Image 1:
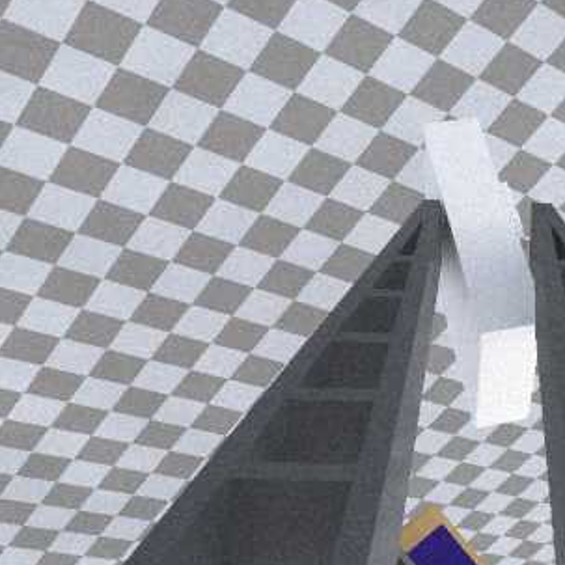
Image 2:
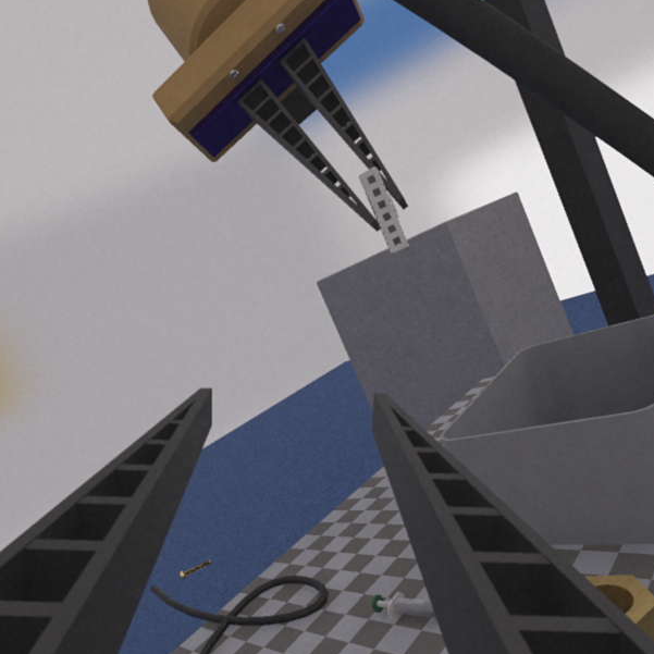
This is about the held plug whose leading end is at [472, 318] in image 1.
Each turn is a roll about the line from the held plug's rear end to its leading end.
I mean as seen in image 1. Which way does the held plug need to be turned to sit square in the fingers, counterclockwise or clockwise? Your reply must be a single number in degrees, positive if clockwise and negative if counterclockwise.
15
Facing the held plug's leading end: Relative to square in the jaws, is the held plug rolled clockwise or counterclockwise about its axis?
Clockwise
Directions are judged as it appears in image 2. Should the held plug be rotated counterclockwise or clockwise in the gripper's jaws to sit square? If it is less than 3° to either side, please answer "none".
Counterclockwise
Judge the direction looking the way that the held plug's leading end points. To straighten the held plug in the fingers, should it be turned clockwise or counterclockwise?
Clockwise
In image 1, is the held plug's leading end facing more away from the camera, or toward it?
Away
